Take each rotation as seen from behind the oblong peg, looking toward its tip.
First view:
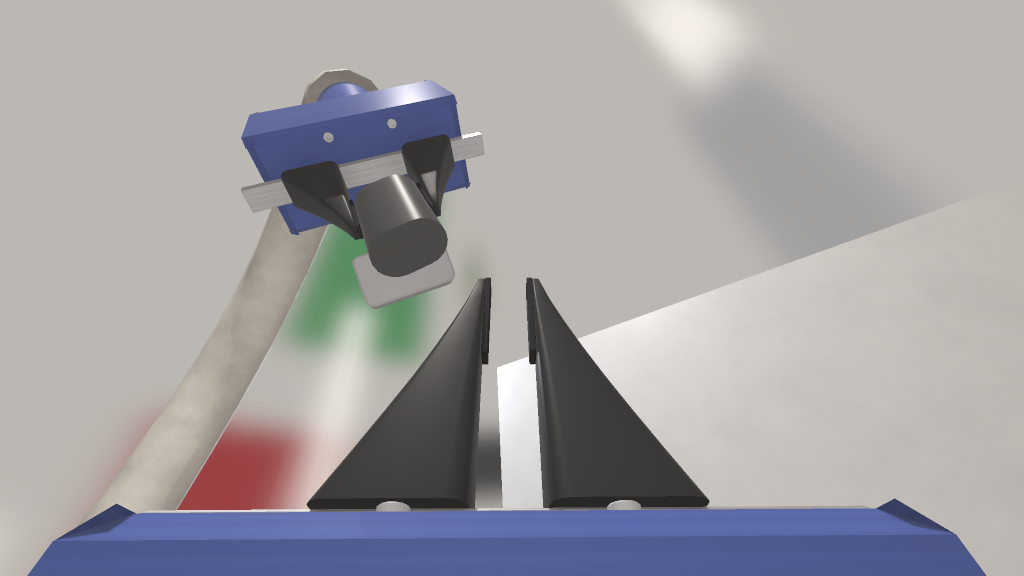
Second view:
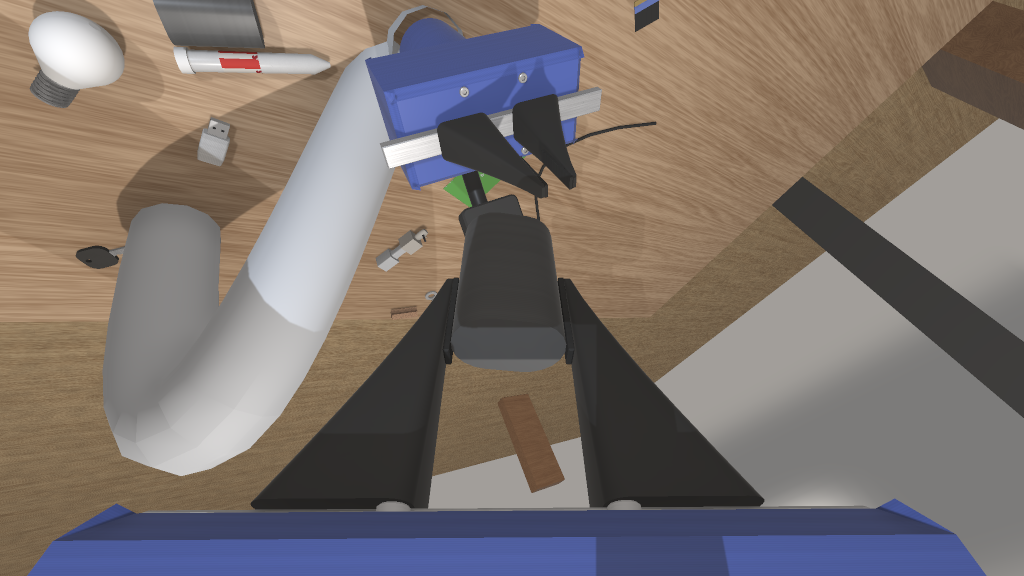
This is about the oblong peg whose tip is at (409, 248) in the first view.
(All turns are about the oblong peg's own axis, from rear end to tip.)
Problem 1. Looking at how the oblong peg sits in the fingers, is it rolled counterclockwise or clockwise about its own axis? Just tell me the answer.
Clockwise

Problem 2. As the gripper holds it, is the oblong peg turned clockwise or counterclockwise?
Clockwise
